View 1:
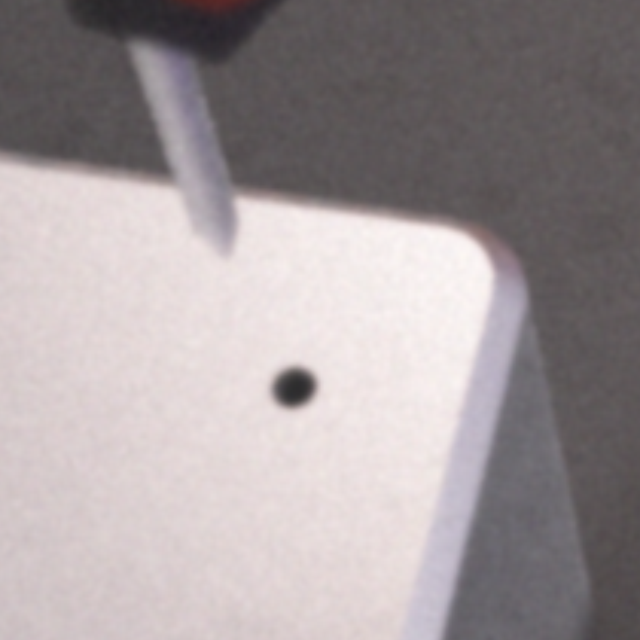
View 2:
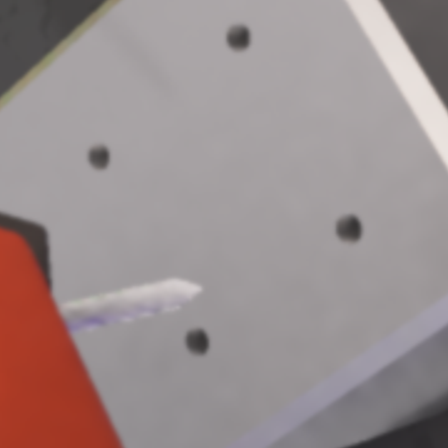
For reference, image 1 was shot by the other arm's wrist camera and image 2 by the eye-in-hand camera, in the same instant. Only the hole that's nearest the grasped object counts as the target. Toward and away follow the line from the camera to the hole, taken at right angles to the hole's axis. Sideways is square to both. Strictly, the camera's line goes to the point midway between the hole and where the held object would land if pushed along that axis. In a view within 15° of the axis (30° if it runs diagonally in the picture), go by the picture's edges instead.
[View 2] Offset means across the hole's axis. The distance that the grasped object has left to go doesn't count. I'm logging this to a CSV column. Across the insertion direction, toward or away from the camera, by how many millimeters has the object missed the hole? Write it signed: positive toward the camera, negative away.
-2.4
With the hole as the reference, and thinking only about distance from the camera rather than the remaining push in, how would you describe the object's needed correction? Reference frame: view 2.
Closer to the camera
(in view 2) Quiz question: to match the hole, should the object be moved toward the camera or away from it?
Toward it
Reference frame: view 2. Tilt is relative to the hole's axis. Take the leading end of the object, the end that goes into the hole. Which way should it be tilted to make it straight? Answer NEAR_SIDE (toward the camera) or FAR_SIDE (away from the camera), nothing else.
NEAR_SIDE
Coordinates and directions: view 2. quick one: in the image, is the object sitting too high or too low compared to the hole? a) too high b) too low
b
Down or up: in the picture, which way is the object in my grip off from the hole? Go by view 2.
down
